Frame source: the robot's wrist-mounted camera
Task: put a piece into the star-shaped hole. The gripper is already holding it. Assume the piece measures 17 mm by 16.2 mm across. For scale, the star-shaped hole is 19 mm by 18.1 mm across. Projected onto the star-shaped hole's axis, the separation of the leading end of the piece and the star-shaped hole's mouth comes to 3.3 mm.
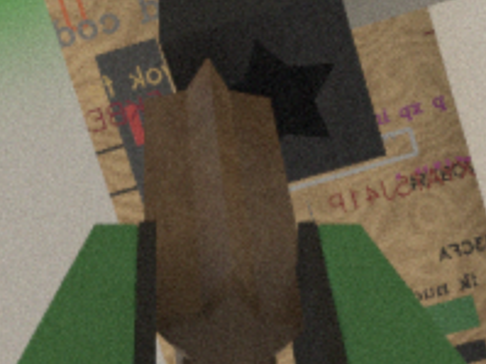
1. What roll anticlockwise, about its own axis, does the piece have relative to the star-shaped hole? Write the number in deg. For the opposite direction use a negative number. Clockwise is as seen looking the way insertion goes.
-18
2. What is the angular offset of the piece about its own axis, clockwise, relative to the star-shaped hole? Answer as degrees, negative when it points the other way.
18
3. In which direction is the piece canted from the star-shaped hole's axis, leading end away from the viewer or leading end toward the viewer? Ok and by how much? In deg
0°
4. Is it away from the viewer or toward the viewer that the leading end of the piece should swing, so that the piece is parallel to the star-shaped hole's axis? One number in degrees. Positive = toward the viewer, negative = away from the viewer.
0
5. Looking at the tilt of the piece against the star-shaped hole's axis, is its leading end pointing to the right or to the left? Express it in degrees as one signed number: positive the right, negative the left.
0
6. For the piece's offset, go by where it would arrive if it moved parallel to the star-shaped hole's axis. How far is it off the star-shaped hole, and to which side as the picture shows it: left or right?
10 mm to the left
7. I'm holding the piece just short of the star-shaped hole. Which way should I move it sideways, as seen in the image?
Right.
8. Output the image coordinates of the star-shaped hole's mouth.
[275, 101]
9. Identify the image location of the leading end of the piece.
[206, 114]
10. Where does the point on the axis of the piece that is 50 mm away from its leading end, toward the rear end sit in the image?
[229, 336]
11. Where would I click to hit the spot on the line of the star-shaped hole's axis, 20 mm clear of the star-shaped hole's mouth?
[290, 170]
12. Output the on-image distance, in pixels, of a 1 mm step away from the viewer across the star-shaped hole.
6.4
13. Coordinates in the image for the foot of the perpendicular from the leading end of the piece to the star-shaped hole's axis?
[277, 111]
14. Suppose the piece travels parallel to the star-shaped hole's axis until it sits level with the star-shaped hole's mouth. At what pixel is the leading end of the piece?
[205, 103]
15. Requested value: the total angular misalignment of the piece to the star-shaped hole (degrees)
0°
